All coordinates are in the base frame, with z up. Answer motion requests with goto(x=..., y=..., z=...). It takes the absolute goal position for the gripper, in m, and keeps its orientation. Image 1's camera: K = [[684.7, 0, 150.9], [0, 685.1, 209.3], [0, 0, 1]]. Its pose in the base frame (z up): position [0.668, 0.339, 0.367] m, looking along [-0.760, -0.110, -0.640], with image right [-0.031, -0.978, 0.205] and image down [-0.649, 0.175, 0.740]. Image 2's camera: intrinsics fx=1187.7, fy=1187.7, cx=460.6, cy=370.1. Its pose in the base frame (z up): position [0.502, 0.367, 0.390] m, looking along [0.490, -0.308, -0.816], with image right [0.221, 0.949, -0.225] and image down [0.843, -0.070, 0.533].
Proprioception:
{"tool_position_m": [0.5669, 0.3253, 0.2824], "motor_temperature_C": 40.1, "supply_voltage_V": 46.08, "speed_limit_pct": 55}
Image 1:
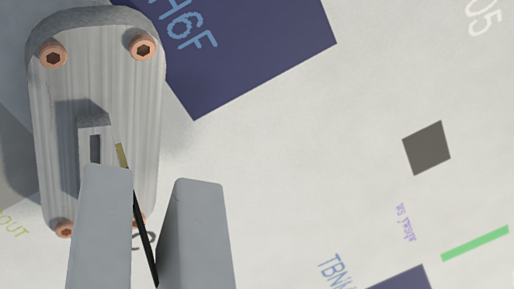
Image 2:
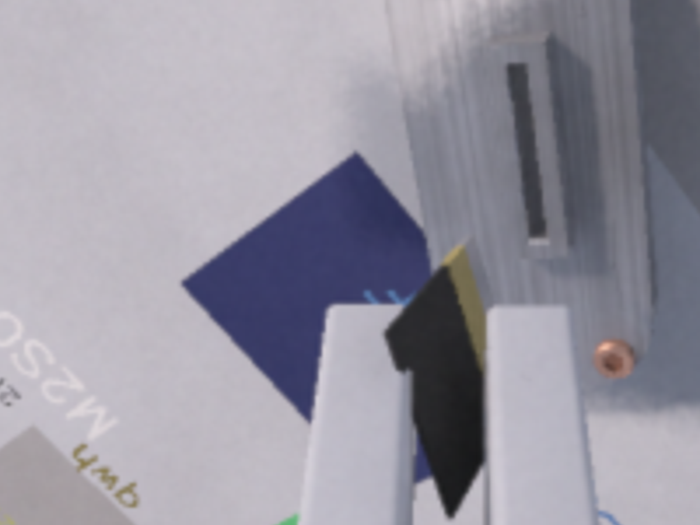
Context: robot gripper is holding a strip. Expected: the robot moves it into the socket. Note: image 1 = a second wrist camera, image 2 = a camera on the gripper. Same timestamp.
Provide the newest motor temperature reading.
40.1 C

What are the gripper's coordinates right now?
[0.5669, 0.3253, 0.2824]

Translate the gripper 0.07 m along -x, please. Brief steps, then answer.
Now at [0.5669, 0.3253, 0.2824]
Move by [-0.0700, 0.0000, 0.0000]
x: 0.5669 - 0.0700 = 0.4969
y: 0.3253 + 0.0000 = 0.3253
z: 0.2824 + 0.0000 = 0.2824
Final answer: goto(x=0.4969, y=0.3253, z=0.2824)
